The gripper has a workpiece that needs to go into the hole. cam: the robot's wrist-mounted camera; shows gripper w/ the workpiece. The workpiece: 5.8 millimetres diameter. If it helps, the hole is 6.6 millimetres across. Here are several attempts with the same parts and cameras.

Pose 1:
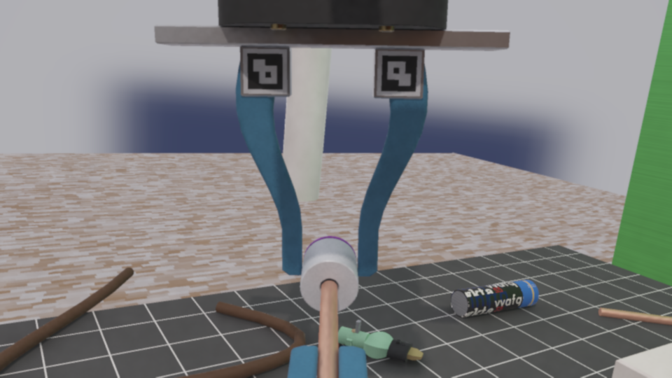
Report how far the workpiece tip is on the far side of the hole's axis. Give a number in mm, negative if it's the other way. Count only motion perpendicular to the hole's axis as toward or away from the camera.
-0.1
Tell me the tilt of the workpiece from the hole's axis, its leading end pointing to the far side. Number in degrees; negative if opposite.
0
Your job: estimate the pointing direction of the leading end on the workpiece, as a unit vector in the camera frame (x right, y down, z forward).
[-0.01, -0.31, 0.95]
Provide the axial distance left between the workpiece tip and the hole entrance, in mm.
0.2 mm

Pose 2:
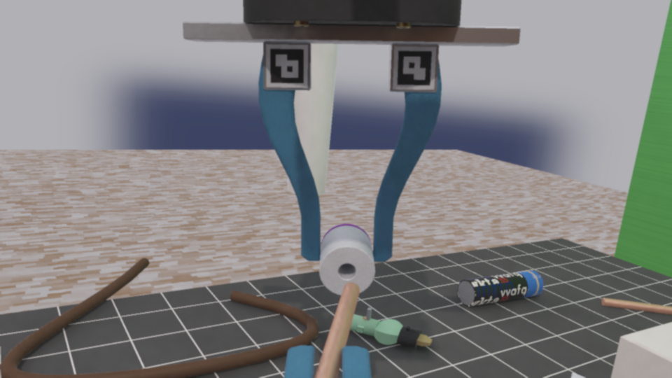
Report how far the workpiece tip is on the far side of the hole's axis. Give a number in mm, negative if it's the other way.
1.3
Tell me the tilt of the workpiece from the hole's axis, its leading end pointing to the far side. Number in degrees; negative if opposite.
1
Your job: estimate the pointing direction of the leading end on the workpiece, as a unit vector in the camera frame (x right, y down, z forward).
[0.16, -0.30, 0.94]
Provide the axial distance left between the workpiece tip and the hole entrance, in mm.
11.6 mm

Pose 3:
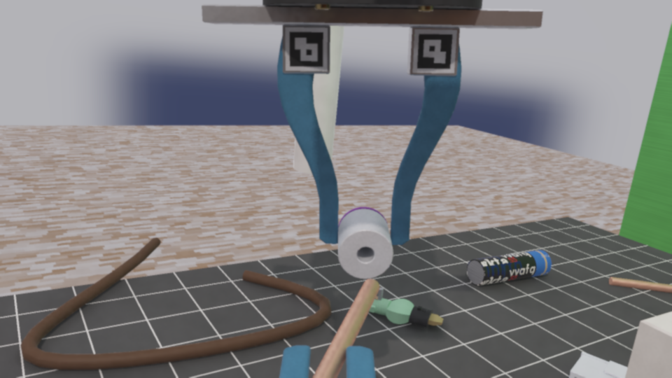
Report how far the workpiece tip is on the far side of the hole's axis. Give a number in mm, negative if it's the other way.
3.6
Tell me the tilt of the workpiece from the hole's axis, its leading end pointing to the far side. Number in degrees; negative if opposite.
2
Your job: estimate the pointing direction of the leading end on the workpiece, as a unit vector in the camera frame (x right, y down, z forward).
[0.30, -0.34, 0.89]
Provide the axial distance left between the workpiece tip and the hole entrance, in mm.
16.8 mm

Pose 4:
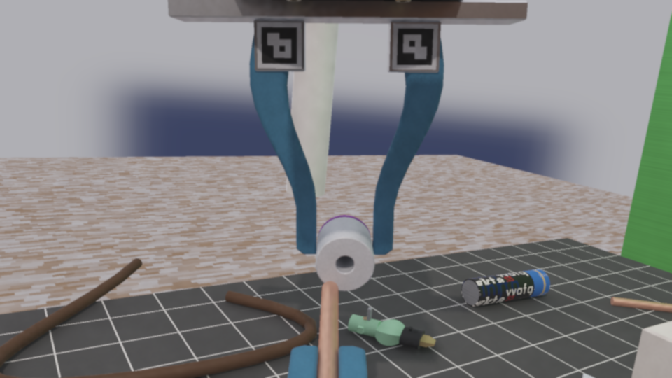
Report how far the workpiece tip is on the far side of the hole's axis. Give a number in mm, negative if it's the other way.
9.0
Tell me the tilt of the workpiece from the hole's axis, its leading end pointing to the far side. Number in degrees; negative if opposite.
0
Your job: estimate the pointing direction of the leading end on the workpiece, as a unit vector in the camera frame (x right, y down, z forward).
[0.00, -0.30, 0.95]
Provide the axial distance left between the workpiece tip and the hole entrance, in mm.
0.1 mm

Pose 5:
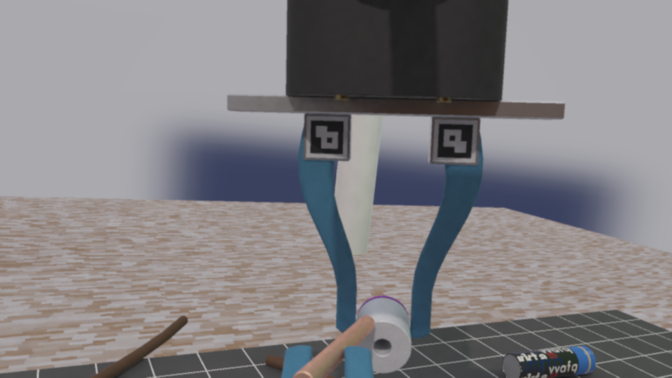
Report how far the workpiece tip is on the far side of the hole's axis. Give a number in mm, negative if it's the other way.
-9.6
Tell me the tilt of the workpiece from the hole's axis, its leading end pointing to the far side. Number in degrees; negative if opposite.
13
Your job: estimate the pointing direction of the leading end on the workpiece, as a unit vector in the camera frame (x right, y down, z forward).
[0.28, 0.01, 0.96]
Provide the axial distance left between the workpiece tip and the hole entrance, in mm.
0.9 mm

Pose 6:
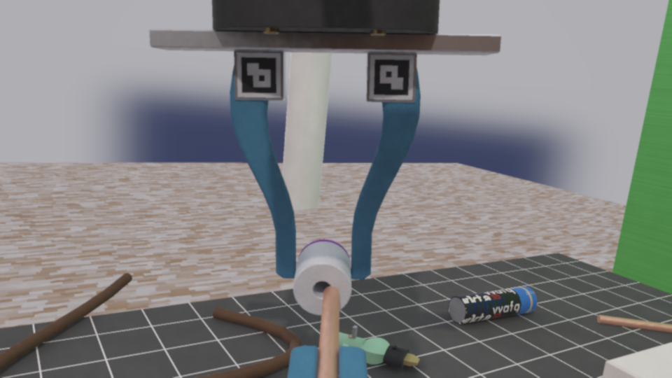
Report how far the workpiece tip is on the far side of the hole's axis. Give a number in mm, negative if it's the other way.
0.9
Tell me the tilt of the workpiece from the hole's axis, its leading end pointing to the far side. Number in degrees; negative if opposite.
2
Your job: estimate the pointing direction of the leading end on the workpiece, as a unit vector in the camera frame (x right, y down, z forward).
[0.01, -0.26, 0.97]
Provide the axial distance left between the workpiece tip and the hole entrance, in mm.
0.4 mm

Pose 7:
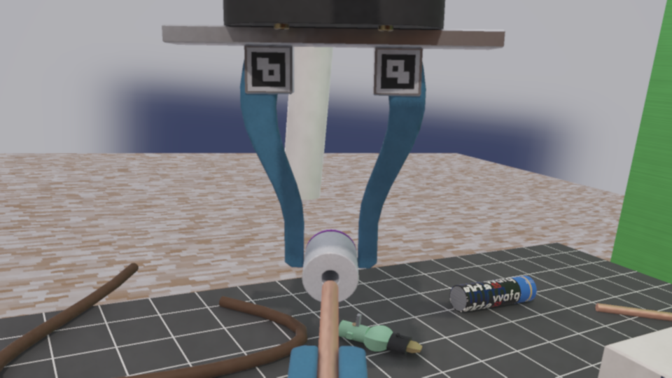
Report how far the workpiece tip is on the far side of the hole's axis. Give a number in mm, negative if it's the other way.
0.0
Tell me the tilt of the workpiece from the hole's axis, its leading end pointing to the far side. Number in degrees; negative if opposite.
0
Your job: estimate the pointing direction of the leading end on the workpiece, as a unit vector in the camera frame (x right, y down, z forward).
[0.00, -0.31, 0.95]
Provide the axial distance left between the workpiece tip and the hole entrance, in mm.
7.0 mm

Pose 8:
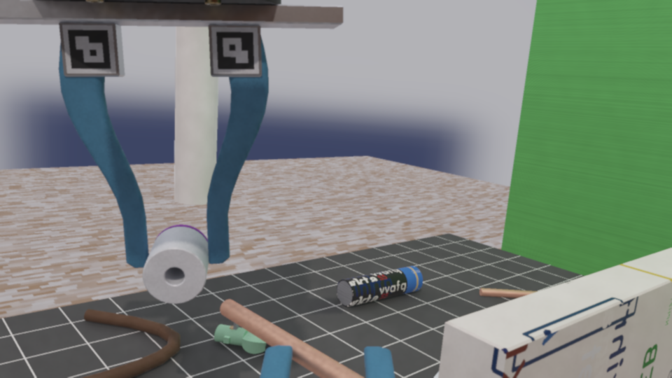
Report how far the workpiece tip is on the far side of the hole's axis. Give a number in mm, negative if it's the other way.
5.9
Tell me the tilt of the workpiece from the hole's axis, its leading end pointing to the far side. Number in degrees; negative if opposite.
11
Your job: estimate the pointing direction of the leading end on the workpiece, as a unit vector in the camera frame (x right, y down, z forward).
[-0.68, -0.18, 0.71]
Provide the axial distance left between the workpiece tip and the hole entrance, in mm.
5.9 mm
